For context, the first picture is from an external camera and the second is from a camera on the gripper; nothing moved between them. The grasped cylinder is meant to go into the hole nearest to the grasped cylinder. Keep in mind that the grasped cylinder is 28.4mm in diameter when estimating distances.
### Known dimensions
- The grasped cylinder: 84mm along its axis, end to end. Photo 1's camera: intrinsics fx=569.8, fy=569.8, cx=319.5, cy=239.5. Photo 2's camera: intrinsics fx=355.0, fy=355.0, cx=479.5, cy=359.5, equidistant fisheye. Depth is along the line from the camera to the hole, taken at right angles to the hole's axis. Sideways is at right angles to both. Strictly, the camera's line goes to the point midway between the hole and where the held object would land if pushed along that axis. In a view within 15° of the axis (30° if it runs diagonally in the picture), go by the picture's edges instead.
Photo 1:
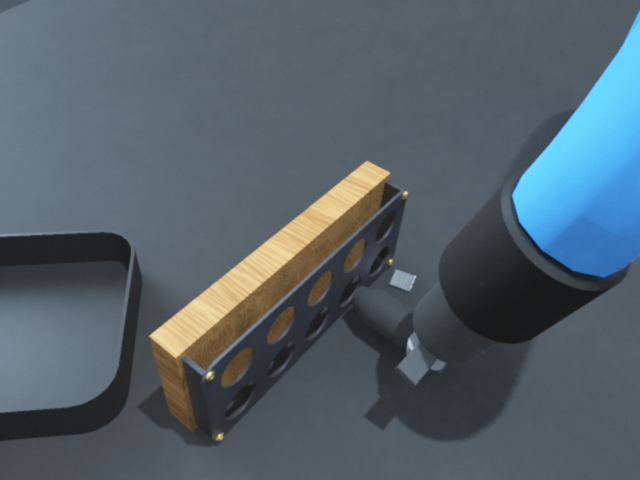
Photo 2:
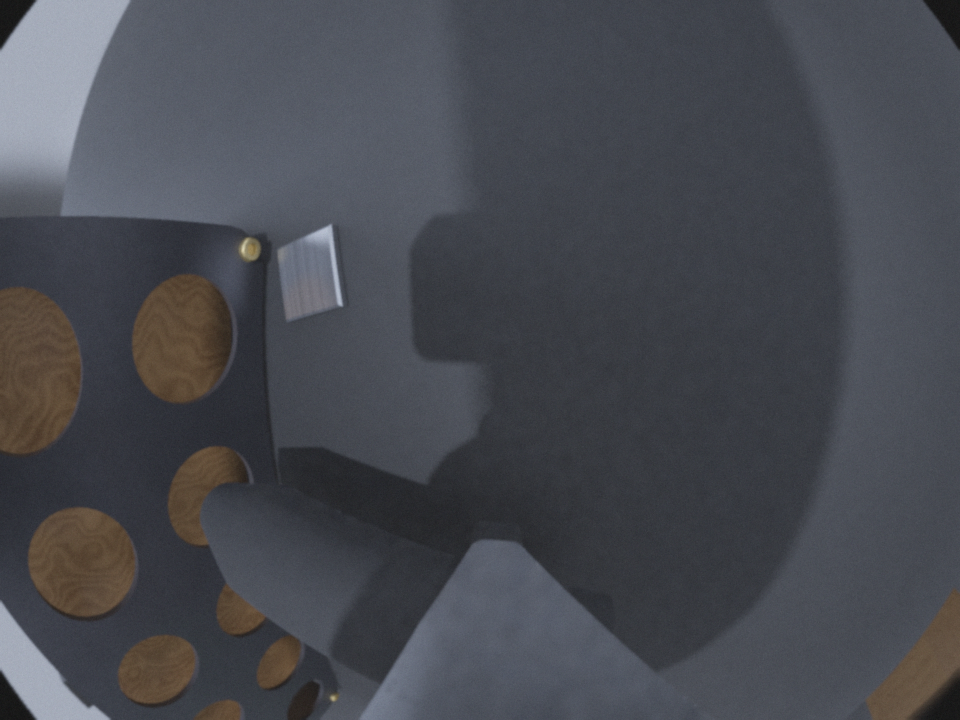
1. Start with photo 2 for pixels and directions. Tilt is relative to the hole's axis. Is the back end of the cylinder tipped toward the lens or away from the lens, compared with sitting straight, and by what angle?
Away from the lens, 2°
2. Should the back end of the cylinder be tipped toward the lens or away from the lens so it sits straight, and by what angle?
Toward the lens, 2°
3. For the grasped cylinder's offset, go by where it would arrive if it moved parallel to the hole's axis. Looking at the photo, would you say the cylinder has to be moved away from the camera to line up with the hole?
Yes
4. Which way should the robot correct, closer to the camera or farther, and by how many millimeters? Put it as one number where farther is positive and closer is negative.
+0.6 mm
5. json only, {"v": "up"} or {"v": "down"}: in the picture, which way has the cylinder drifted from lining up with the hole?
{"v": "down"}
